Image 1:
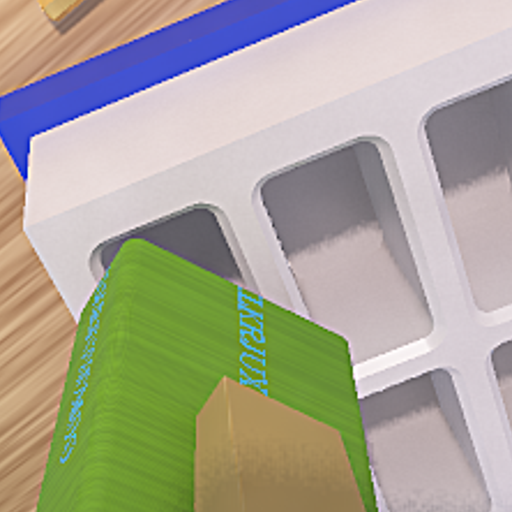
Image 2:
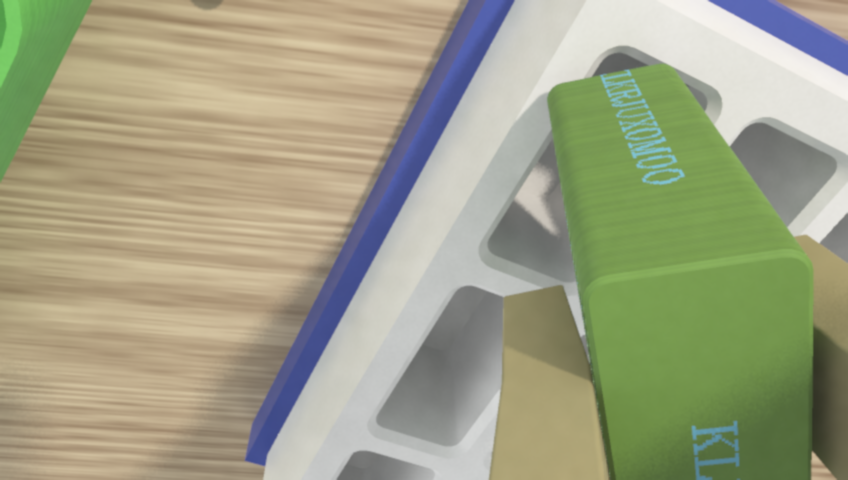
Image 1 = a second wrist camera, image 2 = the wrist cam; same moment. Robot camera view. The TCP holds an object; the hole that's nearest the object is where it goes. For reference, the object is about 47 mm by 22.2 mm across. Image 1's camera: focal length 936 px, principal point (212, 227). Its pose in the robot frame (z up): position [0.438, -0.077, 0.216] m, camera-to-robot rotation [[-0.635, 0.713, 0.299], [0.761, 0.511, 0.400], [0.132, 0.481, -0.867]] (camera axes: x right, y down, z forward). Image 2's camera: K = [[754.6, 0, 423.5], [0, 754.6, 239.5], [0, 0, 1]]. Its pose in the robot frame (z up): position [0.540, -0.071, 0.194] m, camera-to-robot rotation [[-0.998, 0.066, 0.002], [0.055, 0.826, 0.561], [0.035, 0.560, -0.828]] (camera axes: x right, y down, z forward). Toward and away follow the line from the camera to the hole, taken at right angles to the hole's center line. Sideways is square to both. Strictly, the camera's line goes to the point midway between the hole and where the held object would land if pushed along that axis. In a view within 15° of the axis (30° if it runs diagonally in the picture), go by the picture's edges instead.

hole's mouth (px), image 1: (200, 330)
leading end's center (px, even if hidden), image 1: (215, 330)
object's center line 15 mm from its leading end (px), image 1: (214, 383)
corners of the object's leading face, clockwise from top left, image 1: (131, 235), (350, 341), (289, 415), (79, 319)
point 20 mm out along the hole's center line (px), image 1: (214, 396)
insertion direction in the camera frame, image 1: [-0.13, -0.48, 0.87]
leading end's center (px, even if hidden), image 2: (623, 194)
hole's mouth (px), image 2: (593, 183)
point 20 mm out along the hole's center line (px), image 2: (619, 242)
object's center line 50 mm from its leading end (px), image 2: (680, 362)
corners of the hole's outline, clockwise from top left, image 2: (613, 50), (718, 102), (577, 292), (482, 255)
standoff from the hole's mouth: 5.8 mm
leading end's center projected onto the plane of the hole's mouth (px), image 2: (615, 178)
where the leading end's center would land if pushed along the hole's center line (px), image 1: (211, 313)

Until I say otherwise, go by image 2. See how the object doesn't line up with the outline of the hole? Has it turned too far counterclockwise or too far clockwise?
counterclockwise

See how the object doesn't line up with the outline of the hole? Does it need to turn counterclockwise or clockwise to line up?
clockwise

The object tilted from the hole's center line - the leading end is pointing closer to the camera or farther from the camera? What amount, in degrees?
farther, 8 degrees

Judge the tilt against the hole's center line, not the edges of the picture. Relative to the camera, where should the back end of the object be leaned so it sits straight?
Away from the camera

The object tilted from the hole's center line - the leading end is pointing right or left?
right

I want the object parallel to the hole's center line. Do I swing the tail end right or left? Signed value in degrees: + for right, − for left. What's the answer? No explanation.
4

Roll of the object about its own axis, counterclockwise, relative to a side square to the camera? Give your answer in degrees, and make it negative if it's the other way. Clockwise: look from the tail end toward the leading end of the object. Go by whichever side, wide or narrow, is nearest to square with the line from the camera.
-10
